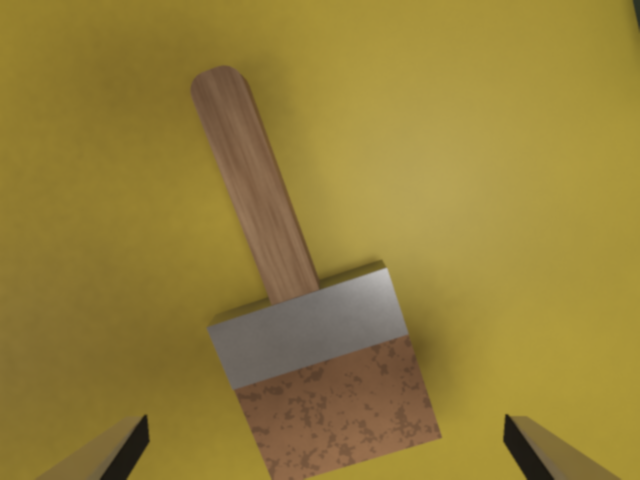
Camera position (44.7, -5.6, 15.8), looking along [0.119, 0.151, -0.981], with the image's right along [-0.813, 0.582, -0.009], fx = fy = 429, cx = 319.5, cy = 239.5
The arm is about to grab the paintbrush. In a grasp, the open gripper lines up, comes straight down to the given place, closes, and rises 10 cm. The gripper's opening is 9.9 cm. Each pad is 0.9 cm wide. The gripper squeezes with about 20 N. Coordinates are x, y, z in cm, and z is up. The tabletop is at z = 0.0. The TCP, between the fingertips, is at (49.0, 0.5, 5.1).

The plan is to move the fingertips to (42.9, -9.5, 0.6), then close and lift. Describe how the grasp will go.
The fingers miss it, and close on air.

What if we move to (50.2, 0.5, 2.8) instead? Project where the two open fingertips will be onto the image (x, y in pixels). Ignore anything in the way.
(148, 404) and (444, 403)

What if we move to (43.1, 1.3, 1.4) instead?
(334, 290) and (618, 289)

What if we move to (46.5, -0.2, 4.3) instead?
(210, 347) and (554, 346)

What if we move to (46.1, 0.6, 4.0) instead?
(241, 354) and (575, 353)
